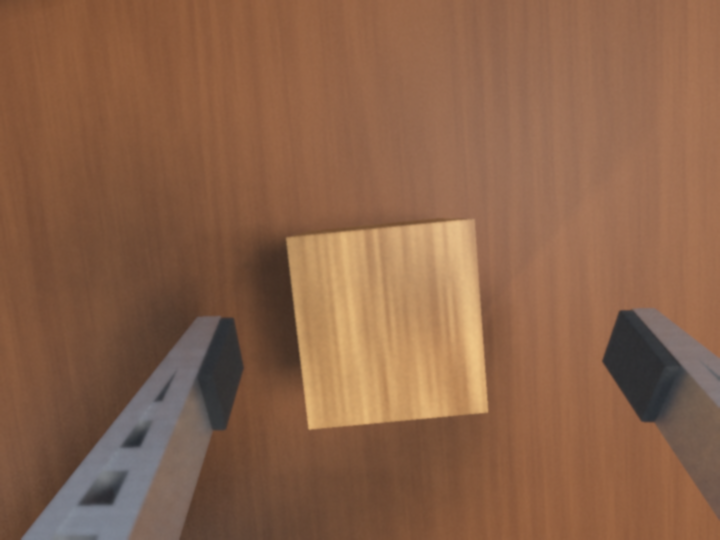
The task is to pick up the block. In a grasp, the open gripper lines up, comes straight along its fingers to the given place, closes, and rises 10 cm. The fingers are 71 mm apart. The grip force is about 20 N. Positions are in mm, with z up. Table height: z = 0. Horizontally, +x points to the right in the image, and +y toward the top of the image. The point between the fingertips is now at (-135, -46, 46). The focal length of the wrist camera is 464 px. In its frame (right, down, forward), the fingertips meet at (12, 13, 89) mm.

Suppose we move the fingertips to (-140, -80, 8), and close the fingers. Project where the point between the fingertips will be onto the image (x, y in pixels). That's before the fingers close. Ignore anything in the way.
(386, 422)

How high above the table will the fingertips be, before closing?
8 mm

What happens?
The fingers miss it, and close on air.

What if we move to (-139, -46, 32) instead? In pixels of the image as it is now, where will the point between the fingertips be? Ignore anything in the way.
(401, 322)
